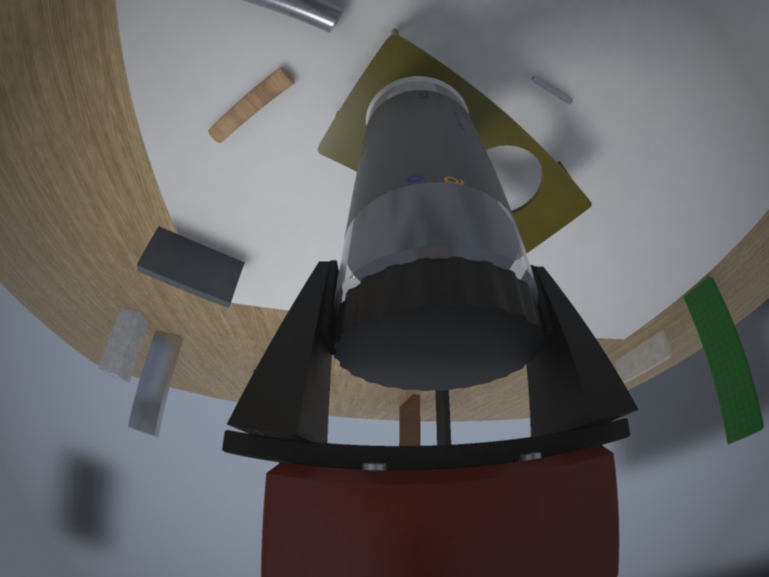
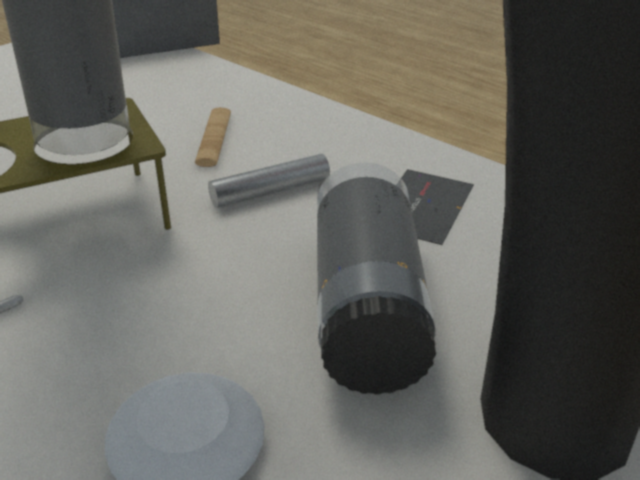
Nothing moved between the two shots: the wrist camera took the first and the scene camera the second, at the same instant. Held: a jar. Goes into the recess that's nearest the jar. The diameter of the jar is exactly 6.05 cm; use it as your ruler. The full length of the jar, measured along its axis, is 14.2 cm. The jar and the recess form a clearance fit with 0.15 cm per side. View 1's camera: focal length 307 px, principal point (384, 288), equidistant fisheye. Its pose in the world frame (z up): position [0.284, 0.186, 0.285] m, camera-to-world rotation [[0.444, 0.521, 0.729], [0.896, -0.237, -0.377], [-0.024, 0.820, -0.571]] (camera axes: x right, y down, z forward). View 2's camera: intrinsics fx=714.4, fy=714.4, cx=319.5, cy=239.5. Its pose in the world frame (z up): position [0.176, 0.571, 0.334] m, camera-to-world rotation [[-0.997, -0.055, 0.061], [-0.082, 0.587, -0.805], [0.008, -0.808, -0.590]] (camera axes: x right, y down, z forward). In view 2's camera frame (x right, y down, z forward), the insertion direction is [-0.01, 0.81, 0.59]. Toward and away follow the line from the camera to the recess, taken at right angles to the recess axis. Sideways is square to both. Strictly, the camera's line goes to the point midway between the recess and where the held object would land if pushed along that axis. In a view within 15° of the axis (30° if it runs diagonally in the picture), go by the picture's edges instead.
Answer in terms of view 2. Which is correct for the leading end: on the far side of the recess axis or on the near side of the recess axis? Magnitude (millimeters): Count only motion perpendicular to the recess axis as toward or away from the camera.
0 mm

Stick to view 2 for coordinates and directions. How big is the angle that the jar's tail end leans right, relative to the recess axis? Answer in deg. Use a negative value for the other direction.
1.2

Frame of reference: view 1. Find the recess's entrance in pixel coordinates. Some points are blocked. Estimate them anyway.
(418, 124)

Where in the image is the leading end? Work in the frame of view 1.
(418, 127)

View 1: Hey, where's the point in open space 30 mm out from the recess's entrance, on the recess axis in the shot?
(421, 148)

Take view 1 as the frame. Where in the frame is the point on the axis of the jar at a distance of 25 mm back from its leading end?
(421, 146)

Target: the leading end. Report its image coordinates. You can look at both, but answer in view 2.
(82, 134)

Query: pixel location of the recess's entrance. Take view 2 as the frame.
(83, 139)

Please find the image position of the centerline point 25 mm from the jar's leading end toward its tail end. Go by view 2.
(76, 98)

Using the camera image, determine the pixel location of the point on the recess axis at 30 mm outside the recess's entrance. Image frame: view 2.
(75, 97)

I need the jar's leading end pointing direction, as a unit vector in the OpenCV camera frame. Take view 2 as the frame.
[-0.03, 0.81, 0.59]

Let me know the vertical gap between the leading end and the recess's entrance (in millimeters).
4 mm

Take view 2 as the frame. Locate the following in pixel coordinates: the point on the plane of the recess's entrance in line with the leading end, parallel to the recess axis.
(83, 139)

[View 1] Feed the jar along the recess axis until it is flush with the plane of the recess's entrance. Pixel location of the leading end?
(418, 124)

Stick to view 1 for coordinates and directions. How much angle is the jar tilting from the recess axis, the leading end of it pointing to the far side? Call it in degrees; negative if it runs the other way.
1.0
